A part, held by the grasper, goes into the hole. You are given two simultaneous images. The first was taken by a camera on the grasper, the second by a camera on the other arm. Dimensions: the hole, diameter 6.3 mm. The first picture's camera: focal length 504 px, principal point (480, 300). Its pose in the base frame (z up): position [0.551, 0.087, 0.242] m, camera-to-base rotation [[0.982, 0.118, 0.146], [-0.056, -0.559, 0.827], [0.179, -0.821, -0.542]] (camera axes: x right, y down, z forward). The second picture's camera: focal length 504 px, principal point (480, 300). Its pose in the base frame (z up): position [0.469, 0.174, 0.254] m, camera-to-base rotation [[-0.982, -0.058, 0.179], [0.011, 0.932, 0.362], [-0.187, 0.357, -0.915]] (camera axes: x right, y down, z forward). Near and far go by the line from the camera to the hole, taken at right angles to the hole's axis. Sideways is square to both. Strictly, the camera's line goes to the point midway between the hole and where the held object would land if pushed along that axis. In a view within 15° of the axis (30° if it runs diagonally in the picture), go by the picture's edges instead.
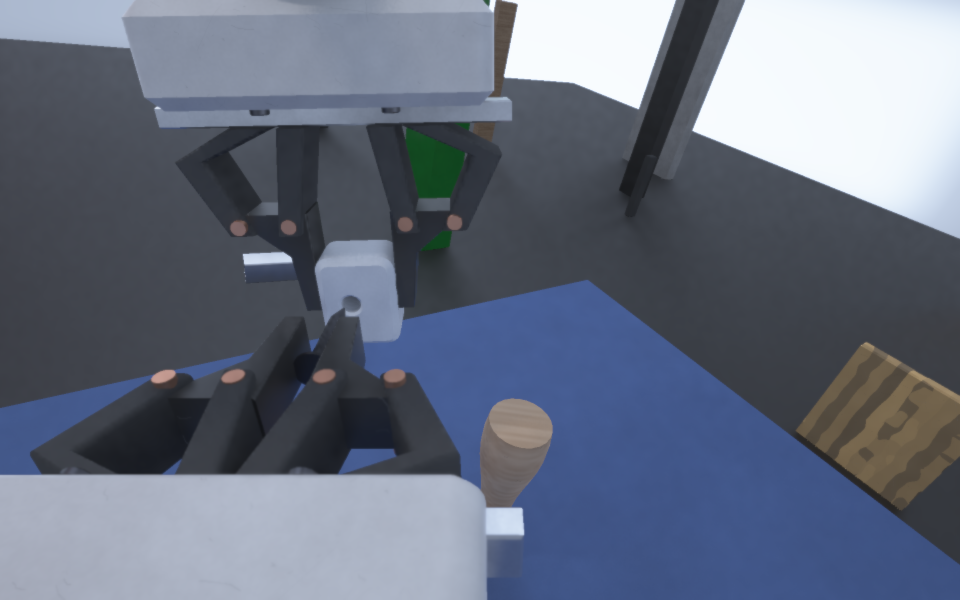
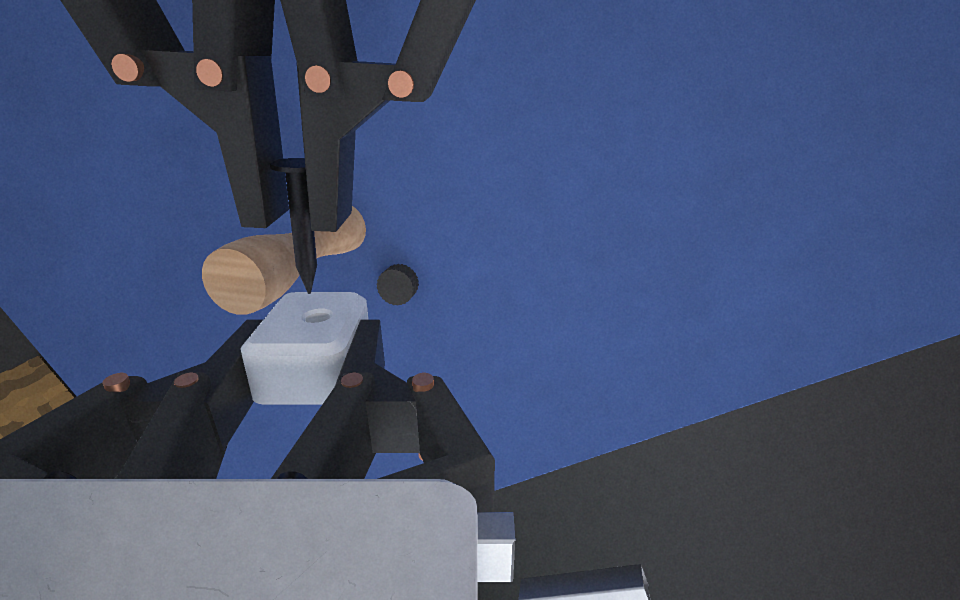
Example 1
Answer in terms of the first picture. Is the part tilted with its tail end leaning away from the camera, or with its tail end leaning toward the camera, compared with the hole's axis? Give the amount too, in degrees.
1.4 degrees away
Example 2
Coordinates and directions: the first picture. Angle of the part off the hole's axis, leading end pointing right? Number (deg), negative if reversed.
2.8
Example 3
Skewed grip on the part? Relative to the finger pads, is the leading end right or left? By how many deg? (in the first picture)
0.0 degrees
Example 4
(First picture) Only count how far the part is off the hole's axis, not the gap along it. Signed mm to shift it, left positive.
-1.7 mm
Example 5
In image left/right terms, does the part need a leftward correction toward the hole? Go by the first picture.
No
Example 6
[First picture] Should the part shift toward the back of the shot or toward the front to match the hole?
Toward the back
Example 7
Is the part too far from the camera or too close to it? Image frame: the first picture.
Too close to the camera, by 3.1 mm.
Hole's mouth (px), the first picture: (350, 305)
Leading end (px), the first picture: (343, 308)
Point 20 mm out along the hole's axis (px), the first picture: (338, 339)
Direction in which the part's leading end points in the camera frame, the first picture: [0.01, -0.49, 0.87]
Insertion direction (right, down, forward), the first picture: [-0.04, -0.49, 0.87]
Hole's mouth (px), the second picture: (317, 315)
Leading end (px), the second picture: (309, 293)
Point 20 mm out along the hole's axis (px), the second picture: (305, 242)
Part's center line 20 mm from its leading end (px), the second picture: (301, 214)
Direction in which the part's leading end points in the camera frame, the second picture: [-0.05, 0.90, 0.44]
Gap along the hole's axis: 8.0 mm
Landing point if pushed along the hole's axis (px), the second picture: (314, 322)
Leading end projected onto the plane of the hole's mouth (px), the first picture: (348, 296)
